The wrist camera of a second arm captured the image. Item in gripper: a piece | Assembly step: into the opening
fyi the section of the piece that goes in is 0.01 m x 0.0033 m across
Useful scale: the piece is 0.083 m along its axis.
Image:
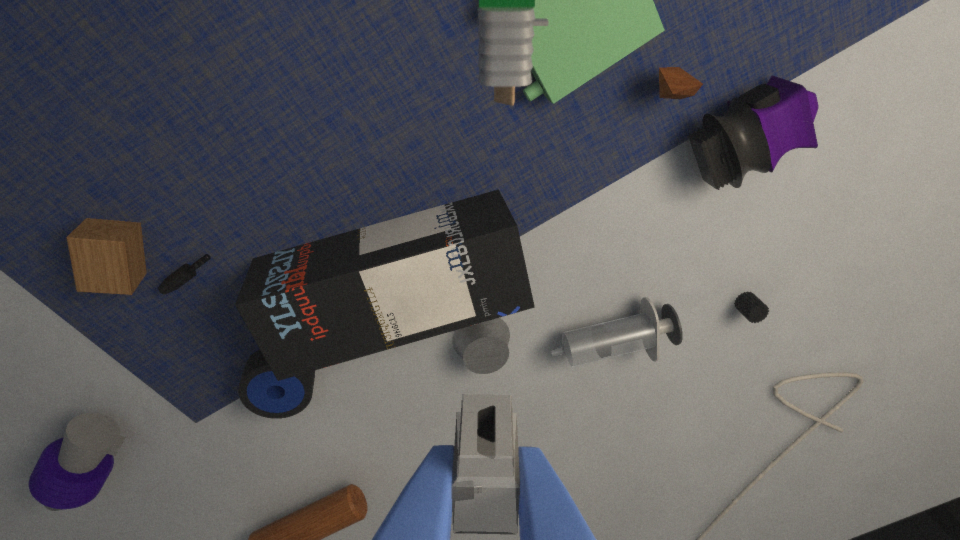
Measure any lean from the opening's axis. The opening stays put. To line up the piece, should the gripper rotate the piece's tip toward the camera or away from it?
Rotate the tip 5° toward the camera.
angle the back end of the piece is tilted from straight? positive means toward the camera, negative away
+5°
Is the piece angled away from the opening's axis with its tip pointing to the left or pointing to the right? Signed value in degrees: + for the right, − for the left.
0
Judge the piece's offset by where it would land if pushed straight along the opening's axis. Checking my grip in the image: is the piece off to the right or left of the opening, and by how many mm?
Right, 2.1 mm
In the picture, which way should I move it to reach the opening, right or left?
left
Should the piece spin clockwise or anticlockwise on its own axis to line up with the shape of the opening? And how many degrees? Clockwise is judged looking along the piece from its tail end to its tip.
0°
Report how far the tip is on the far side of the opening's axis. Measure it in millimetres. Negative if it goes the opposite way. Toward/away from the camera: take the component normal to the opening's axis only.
9.7
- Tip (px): (503, 94)
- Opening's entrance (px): (486, 423)
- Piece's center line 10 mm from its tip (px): (504, 33)
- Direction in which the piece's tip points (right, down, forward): [0.01, 0.79, 0.61]
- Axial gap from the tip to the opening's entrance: 69.5 mm
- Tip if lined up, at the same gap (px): (490, 111)
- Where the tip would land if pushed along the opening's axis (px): (496, 392)
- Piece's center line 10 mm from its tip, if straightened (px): (505, 32)
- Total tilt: 5°
